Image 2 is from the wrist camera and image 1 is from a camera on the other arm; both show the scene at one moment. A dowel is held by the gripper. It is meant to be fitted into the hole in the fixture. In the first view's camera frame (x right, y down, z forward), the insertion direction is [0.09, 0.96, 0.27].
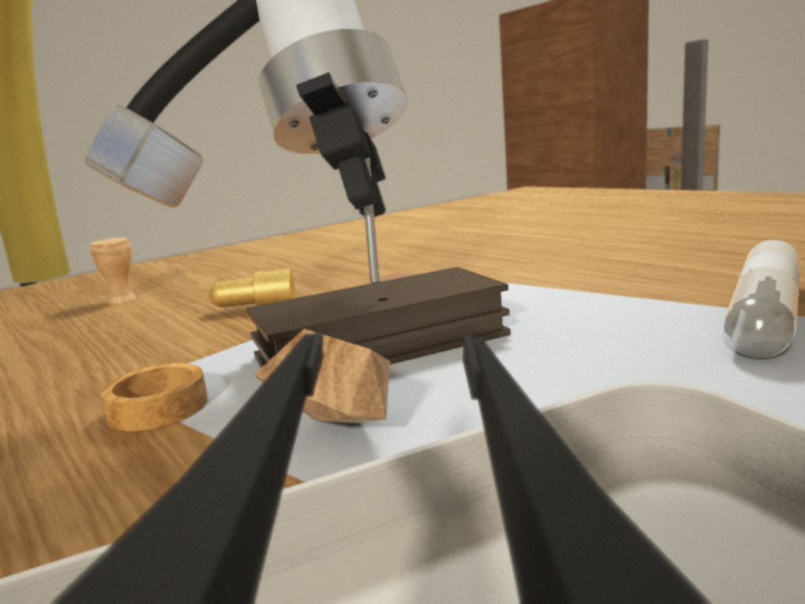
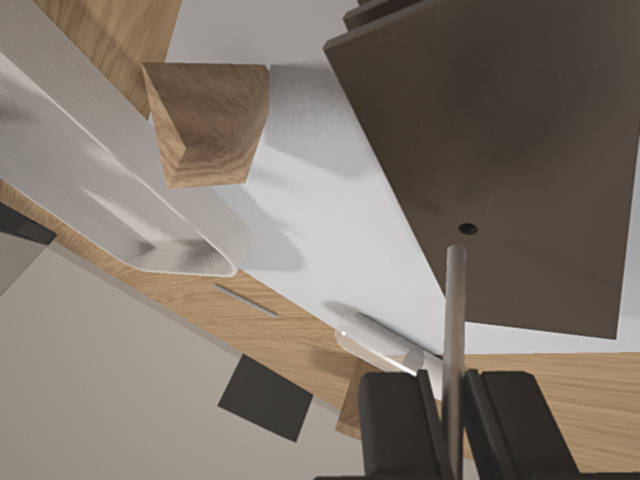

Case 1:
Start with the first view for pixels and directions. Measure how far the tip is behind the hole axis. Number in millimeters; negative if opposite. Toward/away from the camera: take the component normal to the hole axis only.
-2
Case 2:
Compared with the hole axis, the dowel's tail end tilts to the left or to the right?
Right
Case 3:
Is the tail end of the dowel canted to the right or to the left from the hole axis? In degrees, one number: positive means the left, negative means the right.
-1.5
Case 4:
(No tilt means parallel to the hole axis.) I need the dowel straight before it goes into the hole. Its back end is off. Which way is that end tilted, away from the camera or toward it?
Away from the camera.
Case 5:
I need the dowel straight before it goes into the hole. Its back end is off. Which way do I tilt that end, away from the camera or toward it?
Toward the camera.
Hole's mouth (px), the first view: (382, 299)
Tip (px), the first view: (374, 282)
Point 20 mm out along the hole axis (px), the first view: (378, 262)
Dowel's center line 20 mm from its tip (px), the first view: (371, 244)
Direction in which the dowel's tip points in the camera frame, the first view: [0.07, 0.99, 0.13]
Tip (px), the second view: (456, 247)
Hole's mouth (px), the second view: (468, 229)
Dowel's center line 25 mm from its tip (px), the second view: (454, 329)
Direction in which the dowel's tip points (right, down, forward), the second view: [0.22, -0.82, 0.52]
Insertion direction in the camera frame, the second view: [0.36, -0.79, 0.50]
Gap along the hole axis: 10 mm
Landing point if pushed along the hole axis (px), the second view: (462, 221)
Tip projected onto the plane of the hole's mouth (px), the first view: (376, 301)
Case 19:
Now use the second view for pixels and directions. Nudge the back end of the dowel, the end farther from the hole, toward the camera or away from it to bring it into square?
Toward the camera
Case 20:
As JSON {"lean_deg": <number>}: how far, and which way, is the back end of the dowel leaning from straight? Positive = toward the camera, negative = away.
{"lean_deg": -1.7}
